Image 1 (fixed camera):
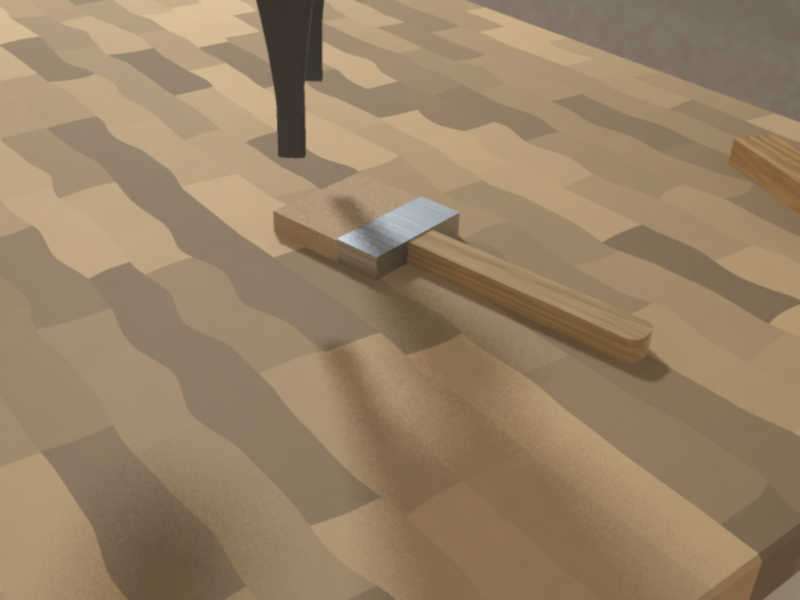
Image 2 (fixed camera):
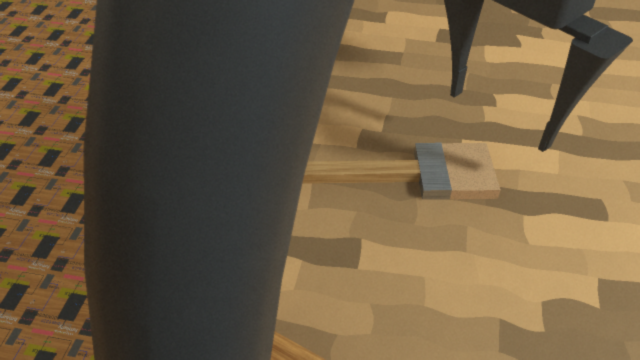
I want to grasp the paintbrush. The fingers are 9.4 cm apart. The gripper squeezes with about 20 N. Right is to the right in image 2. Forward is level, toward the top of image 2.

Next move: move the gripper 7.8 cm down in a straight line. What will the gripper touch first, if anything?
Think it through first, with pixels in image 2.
Path of the gripper's tip: (498, 119) to (482, 178)
Height above the table: 5.9 cm to -1.9 cm
After 6.0 cm, a finger hits the table at (525, 198).
Answer: The table
